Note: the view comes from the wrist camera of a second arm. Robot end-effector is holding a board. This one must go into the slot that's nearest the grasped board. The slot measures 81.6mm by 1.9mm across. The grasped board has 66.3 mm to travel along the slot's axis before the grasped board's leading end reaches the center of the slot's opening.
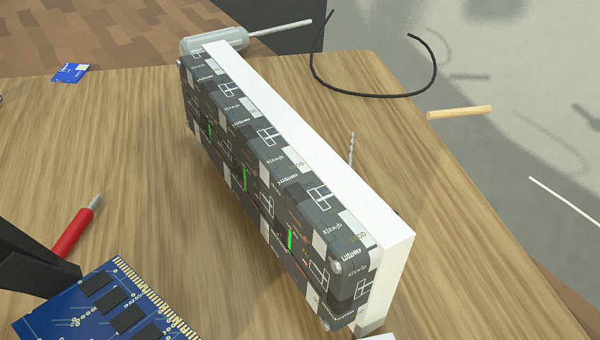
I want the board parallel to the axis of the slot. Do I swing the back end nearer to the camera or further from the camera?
Further

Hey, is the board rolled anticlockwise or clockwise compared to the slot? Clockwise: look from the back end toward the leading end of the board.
Anticlockwise

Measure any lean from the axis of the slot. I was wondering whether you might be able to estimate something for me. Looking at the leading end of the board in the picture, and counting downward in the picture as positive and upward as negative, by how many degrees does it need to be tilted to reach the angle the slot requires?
+14°

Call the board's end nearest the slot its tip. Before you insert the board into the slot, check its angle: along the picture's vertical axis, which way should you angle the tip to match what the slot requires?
Down

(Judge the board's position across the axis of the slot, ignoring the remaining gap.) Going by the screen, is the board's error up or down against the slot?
The error is down on the screen.

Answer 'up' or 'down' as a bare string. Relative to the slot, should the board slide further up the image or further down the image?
up
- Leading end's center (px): x=164, y=302
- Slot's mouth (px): x=281, y=238
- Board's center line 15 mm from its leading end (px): x=137, y=323
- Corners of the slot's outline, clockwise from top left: x=248, y=191, x=321, y=294, x=321, y=296, x=248, y=193
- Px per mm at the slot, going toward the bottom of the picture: 1.9
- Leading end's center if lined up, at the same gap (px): x=160, y=292
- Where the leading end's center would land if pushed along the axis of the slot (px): x=285, y=246
